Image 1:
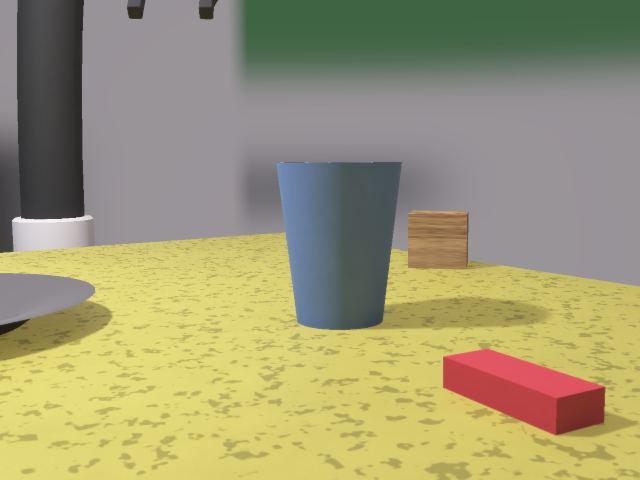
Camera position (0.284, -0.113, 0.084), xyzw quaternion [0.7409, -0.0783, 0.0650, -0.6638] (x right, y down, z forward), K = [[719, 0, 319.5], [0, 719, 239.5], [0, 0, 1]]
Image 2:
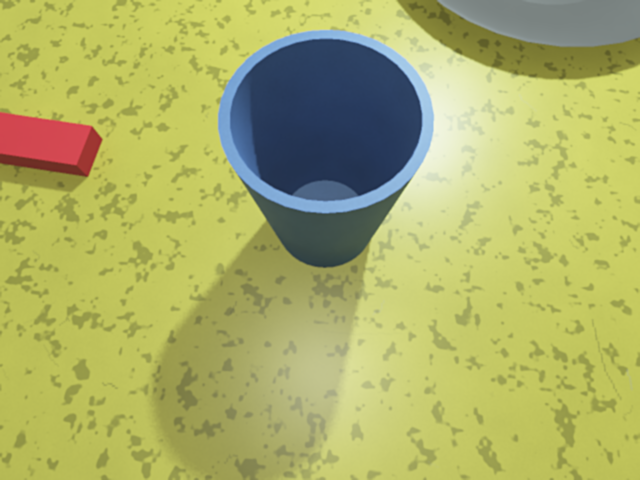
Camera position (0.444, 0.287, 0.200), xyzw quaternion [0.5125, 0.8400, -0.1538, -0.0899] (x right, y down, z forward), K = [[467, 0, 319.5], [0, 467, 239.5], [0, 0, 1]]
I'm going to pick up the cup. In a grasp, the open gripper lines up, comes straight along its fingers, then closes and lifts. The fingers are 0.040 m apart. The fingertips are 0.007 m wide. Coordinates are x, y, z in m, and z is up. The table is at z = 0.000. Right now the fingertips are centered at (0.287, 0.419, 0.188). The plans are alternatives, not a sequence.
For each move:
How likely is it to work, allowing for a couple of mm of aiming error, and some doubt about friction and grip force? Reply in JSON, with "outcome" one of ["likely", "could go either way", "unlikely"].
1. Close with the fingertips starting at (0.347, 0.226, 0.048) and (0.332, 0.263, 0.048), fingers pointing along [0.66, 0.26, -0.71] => {"outcome": "unlikely"}
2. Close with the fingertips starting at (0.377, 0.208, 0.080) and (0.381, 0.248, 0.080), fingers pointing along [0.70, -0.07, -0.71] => {"outcome": "likely"}
